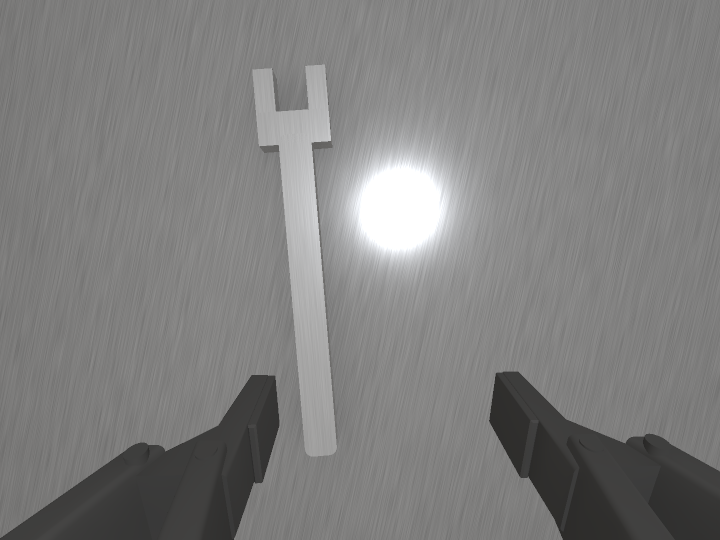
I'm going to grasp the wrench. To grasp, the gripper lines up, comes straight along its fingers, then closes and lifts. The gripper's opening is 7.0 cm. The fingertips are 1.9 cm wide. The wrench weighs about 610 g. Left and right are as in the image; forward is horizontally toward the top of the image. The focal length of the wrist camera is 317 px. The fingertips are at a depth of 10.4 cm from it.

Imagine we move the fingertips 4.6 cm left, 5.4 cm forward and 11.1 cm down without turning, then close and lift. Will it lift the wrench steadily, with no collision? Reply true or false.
true

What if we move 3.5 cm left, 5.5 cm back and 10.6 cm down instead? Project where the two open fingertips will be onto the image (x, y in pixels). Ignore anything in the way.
(263, 412) and (369, 410)

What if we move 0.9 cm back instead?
(278, 426) and (491, 423)

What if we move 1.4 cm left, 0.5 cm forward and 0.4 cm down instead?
(240, 380) and (446, 377)

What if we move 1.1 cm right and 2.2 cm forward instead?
(312, 331) and (526, 329)
